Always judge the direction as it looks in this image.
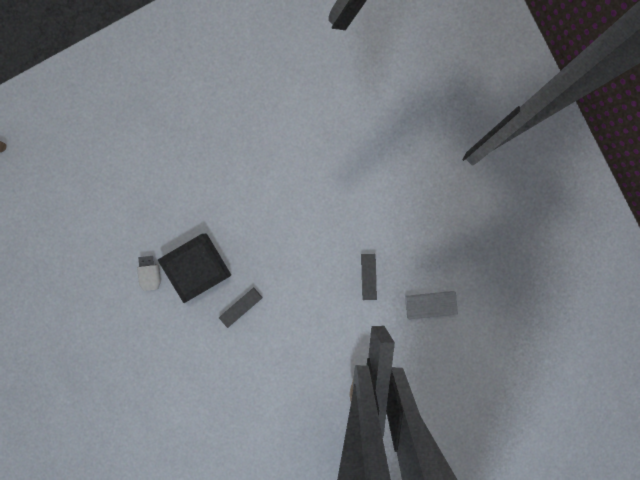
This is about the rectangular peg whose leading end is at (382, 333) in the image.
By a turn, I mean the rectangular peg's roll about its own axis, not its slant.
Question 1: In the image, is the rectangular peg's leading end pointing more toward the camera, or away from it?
Toward
